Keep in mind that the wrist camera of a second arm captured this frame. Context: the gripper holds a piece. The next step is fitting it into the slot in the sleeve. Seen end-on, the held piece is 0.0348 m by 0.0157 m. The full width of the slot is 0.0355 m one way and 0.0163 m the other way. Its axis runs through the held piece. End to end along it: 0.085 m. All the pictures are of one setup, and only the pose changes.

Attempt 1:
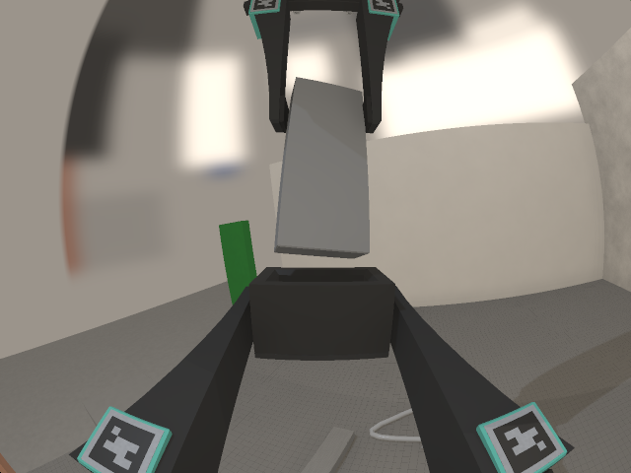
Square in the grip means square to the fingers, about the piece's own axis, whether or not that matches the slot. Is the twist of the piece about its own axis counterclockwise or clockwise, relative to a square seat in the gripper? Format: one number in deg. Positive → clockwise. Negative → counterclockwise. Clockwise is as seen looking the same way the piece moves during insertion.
-14
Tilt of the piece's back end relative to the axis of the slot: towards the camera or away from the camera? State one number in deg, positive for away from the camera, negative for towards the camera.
17
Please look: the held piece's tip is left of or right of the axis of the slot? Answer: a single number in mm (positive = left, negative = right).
1
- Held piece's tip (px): (320, 253)

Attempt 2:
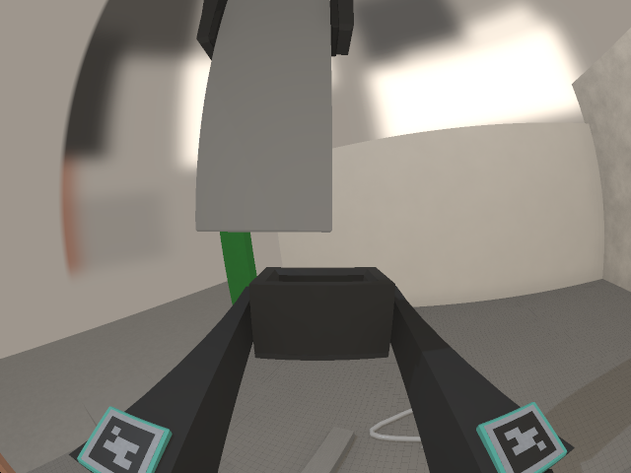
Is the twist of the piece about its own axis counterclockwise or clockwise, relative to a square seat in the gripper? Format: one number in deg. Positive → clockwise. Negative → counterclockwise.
0
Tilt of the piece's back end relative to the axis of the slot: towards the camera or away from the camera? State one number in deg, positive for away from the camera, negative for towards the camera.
0
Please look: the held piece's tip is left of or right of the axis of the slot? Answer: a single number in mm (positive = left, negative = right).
18
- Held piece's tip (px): (266, 230)

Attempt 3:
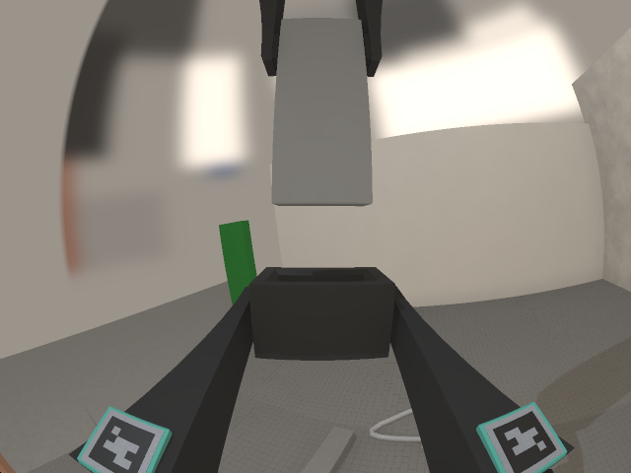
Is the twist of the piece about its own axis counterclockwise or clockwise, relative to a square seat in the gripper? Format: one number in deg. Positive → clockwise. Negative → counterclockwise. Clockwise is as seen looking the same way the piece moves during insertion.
0
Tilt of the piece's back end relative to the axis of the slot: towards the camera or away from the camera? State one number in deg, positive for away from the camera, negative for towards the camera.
0
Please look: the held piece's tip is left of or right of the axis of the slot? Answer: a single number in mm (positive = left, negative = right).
0
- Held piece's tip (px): (321, 204)

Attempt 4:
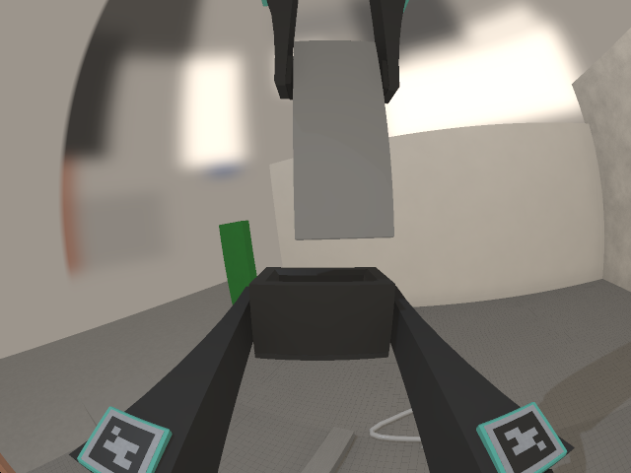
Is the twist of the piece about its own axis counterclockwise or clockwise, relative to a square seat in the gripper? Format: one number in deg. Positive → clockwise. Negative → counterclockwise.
1
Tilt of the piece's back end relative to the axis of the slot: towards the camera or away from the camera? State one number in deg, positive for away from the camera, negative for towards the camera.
2
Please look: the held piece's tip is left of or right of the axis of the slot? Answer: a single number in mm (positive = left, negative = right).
-8
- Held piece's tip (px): (343, 238)

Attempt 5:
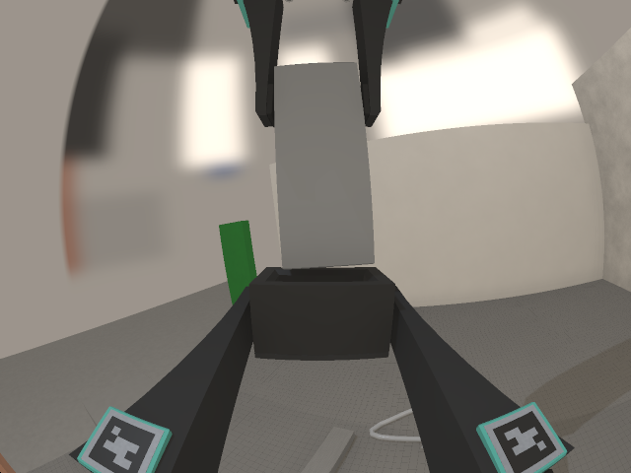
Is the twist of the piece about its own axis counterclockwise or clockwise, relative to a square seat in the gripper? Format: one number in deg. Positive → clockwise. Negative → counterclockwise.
0
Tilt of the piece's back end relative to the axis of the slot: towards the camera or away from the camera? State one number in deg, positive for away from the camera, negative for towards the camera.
0
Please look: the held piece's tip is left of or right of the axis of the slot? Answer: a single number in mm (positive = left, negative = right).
-2
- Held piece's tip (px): (328, 263)

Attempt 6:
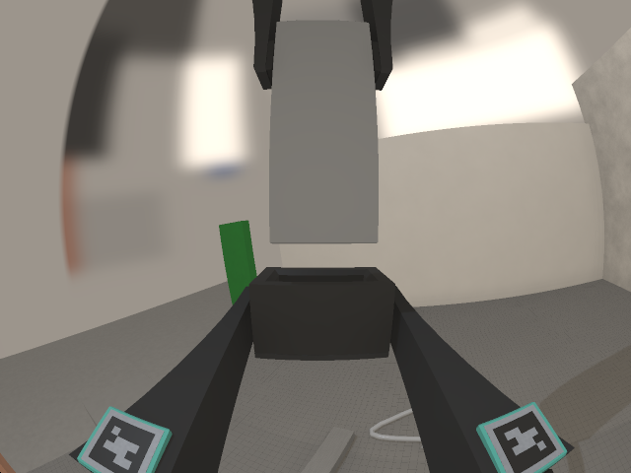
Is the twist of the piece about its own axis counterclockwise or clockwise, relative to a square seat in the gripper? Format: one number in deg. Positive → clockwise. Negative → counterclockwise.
0
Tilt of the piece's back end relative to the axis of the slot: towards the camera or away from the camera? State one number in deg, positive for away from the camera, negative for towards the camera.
-3
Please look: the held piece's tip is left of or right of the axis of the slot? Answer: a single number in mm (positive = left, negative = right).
-1
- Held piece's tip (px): (323, 240)
